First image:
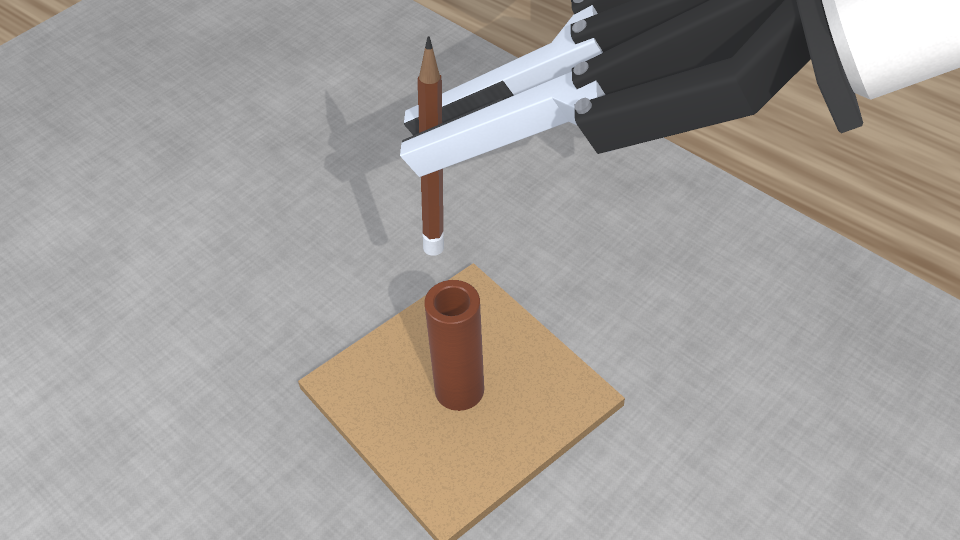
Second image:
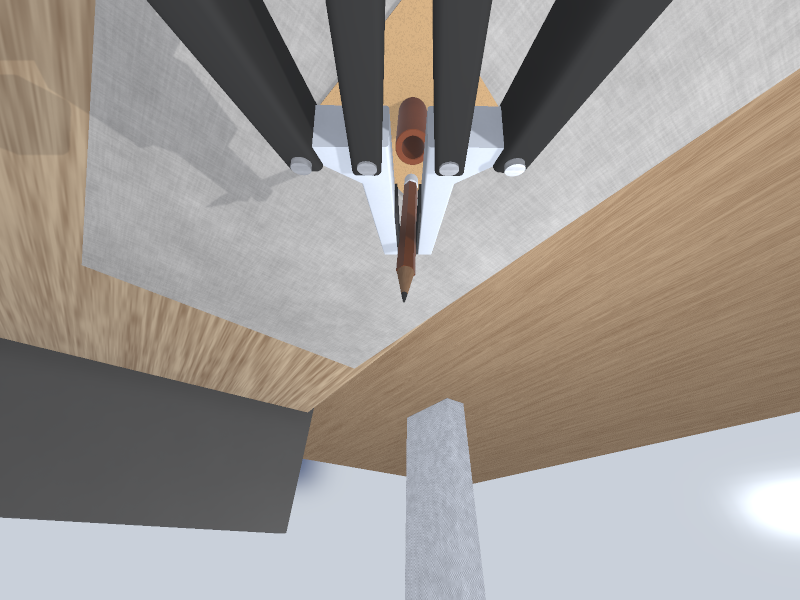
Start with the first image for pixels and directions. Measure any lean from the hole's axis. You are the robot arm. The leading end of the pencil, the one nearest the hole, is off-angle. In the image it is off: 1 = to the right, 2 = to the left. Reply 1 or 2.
2
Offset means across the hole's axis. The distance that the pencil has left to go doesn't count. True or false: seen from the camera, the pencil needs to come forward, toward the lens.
True
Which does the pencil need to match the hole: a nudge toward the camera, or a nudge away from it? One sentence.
It needs a nudge toward the camera.
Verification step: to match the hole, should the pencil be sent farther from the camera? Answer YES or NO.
NO
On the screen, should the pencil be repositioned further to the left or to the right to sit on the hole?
It should be repositioned further to the right.
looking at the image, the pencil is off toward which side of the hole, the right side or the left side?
the left side
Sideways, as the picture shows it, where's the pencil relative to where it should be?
Too far left
